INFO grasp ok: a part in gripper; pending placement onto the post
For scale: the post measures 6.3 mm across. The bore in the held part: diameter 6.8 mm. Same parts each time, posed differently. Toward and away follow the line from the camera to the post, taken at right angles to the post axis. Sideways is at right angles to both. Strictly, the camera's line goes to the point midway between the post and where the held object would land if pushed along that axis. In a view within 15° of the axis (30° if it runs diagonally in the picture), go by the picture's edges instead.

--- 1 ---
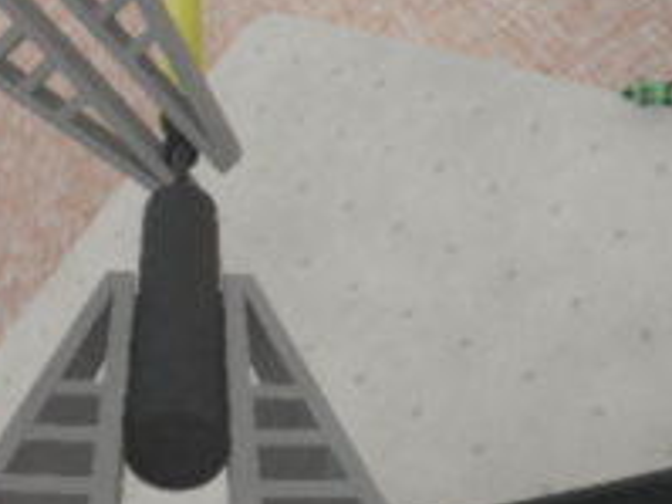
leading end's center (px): (180, 215)
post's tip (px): (181, 181)
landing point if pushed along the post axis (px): (181, 181)

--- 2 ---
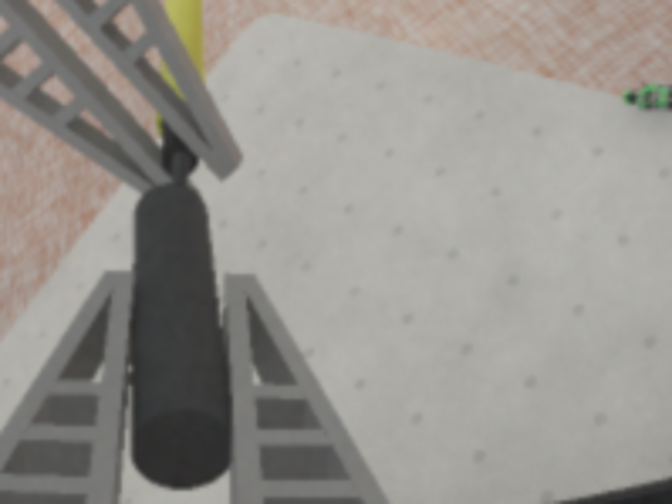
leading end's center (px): (170, 216)
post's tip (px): (180, 188)
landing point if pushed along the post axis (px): (171, 191)

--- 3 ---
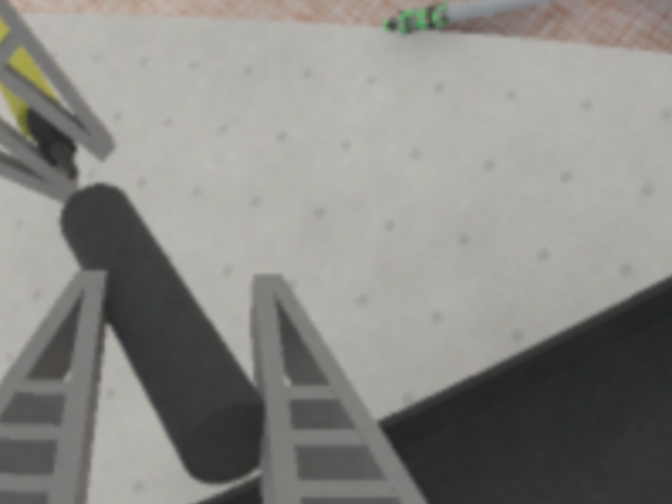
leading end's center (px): (95, 216)
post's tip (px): (74, 174)
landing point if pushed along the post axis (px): (66, 165)

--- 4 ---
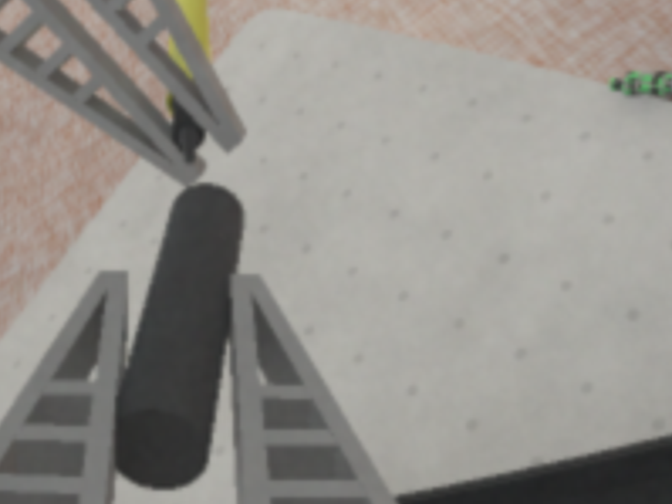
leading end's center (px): (207, 215)
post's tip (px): (189, 158)
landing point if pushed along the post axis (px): (205, 149)

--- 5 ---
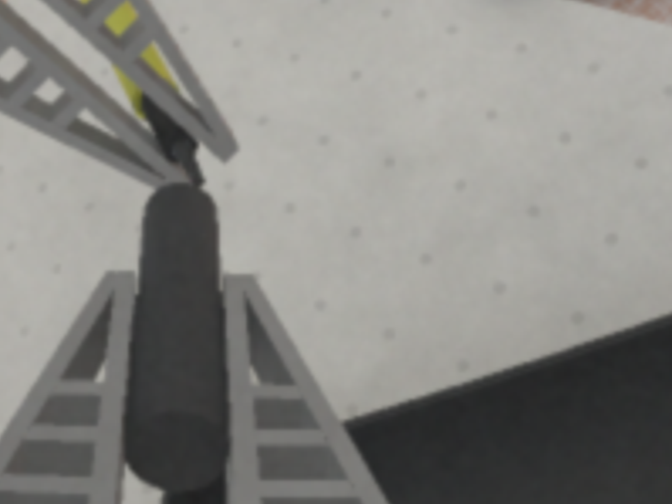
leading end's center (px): (180, 215)
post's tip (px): (199, 182)
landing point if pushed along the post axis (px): (162, 176)

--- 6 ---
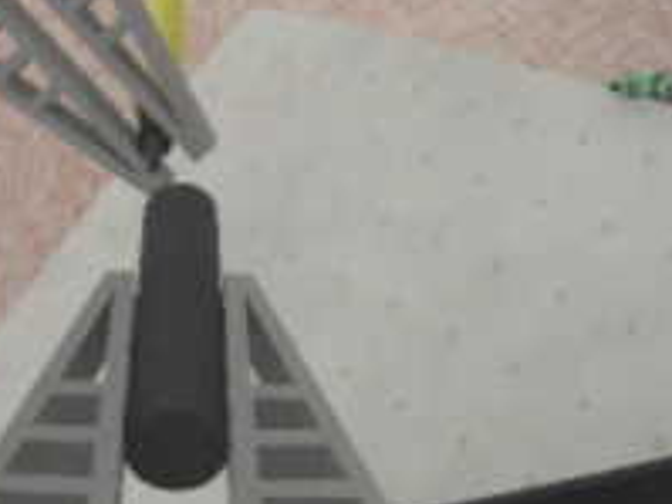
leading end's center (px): (180, 215)
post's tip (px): (153, 169)
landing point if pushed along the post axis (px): (181, 178)

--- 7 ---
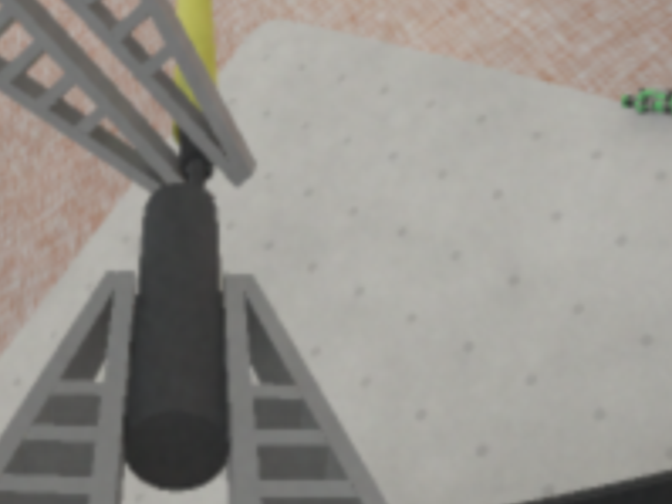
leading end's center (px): (180, 215)
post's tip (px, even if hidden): (197, 194)
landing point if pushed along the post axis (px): (181, 171)

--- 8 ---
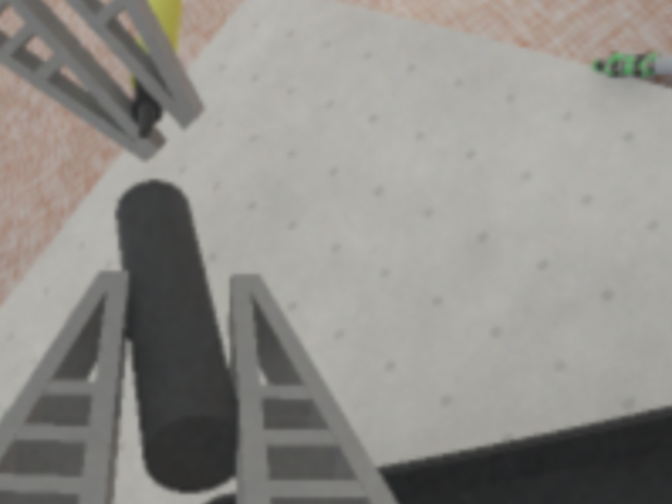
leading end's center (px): (152, 212)
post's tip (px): (144, 134)
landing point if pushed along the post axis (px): (162, 127)
